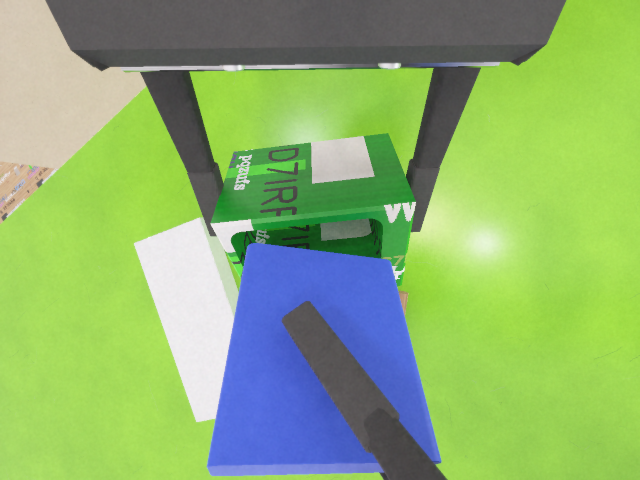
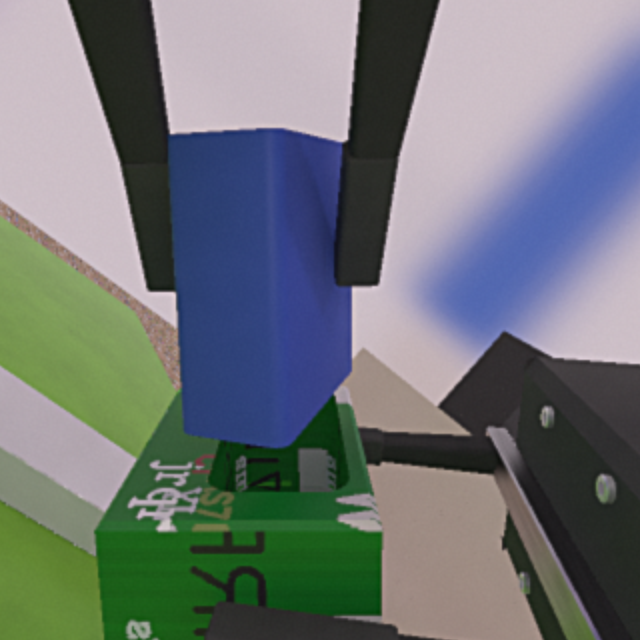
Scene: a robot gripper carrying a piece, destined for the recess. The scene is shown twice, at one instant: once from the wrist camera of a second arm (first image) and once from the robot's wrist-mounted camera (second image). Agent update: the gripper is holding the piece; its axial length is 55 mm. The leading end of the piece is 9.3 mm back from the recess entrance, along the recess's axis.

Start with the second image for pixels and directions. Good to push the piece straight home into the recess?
No. Twist the piece 20 degrees anticlockwise, as seen from its back end. Shift the piece 3 mm away from the viewer. Then slide it straight in.
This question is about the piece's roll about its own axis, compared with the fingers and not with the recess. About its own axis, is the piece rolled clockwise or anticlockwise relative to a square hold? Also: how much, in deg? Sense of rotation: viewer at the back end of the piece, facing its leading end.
clockwise, 23 degrees
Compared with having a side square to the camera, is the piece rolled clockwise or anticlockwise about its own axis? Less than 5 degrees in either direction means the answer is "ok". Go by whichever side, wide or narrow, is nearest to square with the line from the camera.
clockwise
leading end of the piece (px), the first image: (316, 271)
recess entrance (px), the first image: (309, 251)
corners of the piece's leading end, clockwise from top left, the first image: (247, 241), (393, 260), (371, 294), (244, 281)
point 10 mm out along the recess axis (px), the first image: (309, 272)
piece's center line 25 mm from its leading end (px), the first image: (319, 339)
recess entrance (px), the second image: (281, 431)
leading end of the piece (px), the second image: (278, 396)
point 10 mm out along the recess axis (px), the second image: (280, 389)
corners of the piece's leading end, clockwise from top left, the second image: (177, 433), (273, 361), (354, 368), (286, 450)
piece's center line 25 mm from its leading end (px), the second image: (276, 286)
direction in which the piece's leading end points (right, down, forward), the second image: [0.02, 0.98, 0.19]
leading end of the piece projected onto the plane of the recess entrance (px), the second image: (279, 435)
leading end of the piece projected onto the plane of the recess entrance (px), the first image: (316, 251)
